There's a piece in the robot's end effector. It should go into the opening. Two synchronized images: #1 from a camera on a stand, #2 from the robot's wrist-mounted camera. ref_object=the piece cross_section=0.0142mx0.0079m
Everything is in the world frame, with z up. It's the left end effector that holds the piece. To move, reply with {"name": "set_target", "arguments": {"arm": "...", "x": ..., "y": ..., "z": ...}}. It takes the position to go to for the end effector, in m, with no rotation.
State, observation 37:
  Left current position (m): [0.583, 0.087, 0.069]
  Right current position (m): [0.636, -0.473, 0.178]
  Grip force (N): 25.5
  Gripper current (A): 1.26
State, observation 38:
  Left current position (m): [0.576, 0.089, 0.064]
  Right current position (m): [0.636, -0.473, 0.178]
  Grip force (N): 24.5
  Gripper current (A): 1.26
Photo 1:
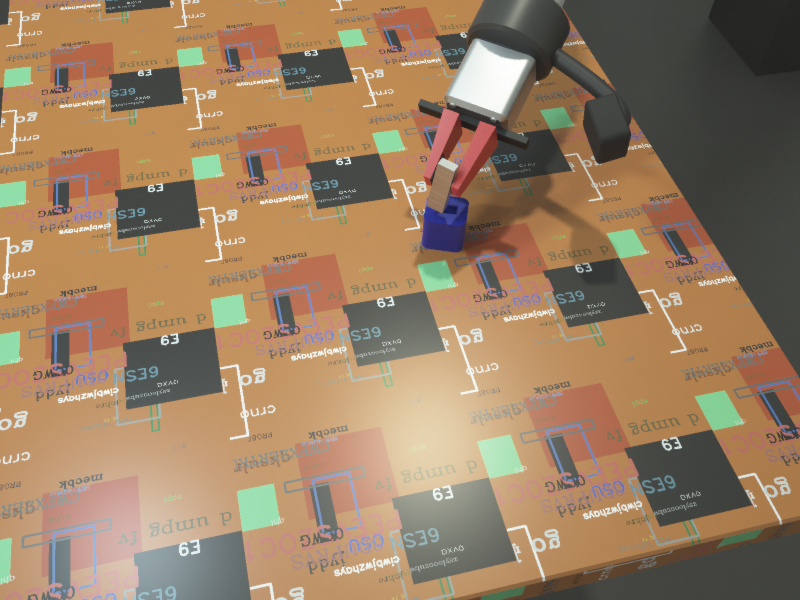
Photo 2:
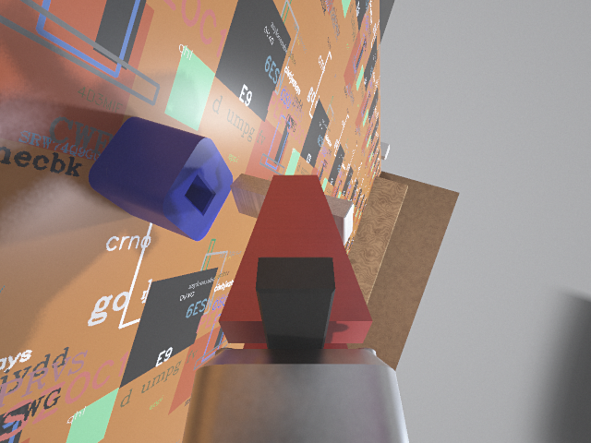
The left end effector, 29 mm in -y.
{"name": "set_target", "arguments": {"arm": "left", "x": 0.576, "y": 0.060, "z": 0.064}}
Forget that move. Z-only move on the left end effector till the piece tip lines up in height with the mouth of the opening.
{"name": "set_target", "arguments": {"arm": "left", "x": 0.576, "y": 0.089, "z": 0.055}}
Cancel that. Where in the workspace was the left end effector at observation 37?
[0.583, 0.087, 0.069]
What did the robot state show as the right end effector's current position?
[0.636, -0.473, 0.178]
